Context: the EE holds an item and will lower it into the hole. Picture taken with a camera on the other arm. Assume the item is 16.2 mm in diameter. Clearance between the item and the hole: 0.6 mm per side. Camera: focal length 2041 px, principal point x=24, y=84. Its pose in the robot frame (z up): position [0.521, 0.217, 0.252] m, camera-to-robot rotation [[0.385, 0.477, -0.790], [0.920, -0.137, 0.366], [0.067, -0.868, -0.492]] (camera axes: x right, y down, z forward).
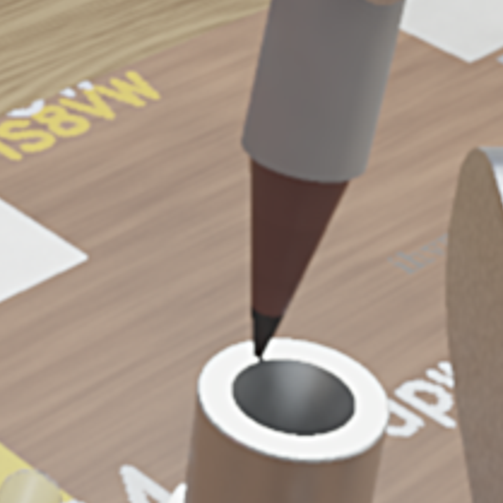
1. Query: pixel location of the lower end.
x=257, y=356
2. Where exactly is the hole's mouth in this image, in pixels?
x=293, y=396
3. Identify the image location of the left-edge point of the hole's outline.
x=229, y=385
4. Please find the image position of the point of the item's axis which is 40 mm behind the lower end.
x=320, y=79
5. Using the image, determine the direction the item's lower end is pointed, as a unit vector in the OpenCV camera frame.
[-0.15, 0.91, 0.38]
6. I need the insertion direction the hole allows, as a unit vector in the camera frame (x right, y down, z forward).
[-0.07, 0.87, 0.49]
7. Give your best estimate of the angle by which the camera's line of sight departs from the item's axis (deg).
61°
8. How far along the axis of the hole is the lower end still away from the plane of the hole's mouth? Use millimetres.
8.8 mm
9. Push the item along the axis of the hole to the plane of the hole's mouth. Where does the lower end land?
x=249, y=409
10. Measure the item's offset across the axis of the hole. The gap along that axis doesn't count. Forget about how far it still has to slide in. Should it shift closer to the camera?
No
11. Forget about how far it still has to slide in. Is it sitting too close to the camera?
Yes
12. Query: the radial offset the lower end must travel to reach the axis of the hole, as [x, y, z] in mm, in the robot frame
[-0.6, 7.1, 0.0]
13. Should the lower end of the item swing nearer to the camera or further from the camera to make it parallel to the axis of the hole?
further
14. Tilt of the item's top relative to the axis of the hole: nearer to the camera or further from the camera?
further
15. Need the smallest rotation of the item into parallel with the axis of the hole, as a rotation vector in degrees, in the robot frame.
[7, 4, 0]
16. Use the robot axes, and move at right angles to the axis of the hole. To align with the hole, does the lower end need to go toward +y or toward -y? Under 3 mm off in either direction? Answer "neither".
+y
